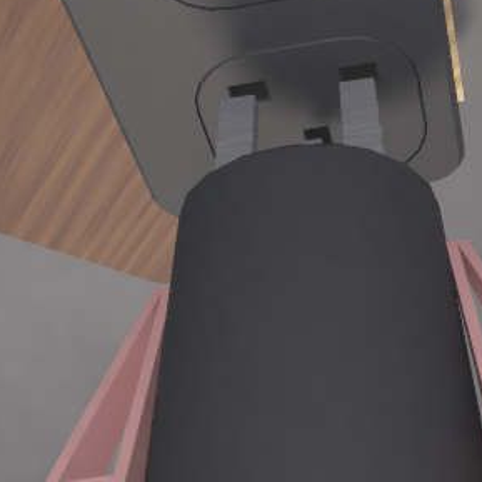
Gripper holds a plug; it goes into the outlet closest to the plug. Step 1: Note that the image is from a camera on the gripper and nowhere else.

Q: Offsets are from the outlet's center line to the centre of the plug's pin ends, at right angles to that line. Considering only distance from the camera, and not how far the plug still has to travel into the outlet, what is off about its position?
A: It is too close to the camera

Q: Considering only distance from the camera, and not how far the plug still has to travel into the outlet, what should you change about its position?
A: Move it farther from the camera

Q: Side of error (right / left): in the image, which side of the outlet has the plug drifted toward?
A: Left

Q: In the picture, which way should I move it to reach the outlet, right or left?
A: right

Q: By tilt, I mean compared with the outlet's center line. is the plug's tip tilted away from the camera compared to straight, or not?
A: no
